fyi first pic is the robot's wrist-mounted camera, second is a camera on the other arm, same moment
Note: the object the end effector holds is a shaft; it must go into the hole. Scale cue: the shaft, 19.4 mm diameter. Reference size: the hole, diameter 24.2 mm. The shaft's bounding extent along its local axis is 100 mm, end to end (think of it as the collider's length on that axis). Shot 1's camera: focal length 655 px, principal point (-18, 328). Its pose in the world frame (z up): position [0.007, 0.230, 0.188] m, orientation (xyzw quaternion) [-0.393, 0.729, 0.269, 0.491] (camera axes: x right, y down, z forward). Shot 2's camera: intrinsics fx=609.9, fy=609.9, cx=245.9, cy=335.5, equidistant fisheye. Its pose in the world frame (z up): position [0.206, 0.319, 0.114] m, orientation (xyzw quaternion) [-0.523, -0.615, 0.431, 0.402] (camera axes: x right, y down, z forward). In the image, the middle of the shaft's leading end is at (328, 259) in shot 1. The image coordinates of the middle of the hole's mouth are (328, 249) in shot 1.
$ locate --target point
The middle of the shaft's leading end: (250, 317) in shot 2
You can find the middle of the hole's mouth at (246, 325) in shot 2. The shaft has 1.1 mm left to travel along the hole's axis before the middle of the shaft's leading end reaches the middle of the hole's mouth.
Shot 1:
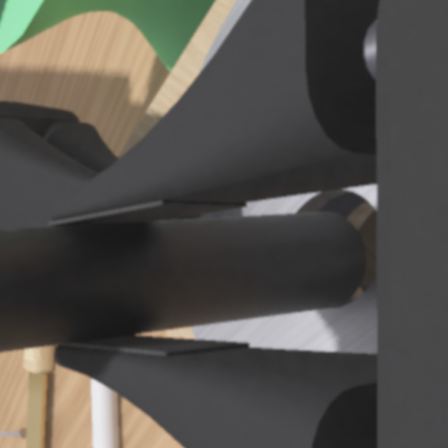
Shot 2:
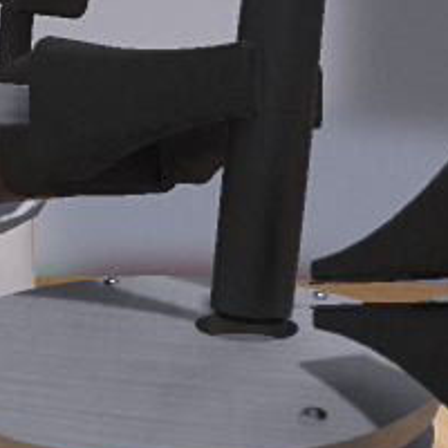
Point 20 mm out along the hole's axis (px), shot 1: (252, 245)
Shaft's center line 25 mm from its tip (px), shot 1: (232, 269)
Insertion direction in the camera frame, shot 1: [0.93, -0.01, 0.37]
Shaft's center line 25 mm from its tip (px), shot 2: (261, 210)
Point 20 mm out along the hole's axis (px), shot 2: (250, 239)
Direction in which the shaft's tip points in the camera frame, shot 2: [-0.10, 0.97, 0.22]
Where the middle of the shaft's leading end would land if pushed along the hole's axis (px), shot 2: (249, 322)
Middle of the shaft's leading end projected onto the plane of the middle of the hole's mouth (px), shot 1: (332, 260)
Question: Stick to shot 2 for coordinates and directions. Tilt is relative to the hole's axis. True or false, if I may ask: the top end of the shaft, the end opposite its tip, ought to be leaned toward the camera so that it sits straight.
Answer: True
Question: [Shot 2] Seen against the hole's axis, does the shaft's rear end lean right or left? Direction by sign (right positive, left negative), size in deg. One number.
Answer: +3.2
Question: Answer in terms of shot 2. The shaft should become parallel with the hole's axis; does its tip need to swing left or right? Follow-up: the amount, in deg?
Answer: 3.2° right
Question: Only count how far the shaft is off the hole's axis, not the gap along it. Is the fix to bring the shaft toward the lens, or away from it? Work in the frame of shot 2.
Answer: Toward the lens, 2.3 mm.
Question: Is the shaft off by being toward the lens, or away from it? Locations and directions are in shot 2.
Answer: Away from the lens, 2.3 mm.
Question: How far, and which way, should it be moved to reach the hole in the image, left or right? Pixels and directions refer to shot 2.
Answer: 0.7 mm left
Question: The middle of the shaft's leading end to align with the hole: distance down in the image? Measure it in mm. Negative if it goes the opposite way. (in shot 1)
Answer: -2.1
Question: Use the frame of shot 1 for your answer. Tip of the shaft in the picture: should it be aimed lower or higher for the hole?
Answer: lower
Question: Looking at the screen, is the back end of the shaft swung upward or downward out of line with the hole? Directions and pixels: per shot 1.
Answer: downward
